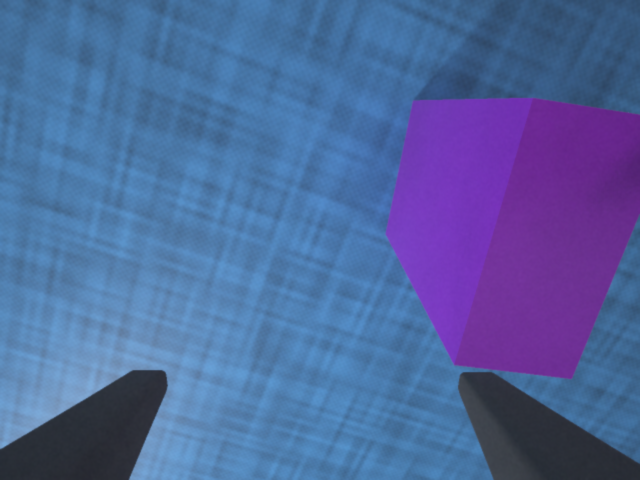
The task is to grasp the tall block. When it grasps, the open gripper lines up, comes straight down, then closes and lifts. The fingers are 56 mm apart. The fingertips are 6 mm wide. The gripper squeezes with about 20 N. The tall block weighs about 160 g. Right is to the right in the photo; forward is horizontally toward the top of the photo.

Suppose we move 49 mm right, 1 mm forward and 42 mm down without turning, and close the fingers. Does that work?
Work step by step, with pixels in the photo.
Open fingertips: (387, 282) and (579, 284)
Their height above the table: 75 mm
Way in: clear.
The fingers overlap it by 26 mm from their tips.
Width at the pads: 30 mm
Once gripped, the pads press on it about 5° from head-on.
Weight: about 160 g
Center of mass: (470, 201), 19 mm horizontally from the middle of where it's gripped
The pads can hold that.
Answer: Yes.
